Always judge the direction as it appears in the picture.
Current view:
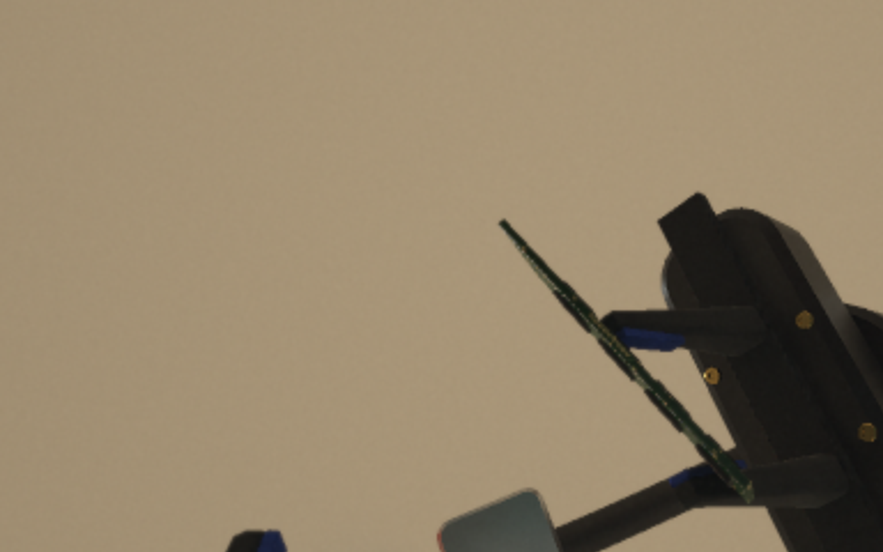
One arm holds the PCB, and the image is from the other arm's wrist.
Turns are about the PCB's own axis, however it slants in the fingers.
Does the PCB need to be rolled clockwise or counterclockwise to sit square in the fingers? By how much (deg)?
18 deg clockwise
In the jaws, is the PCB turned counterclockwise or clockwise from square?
counterclockwise
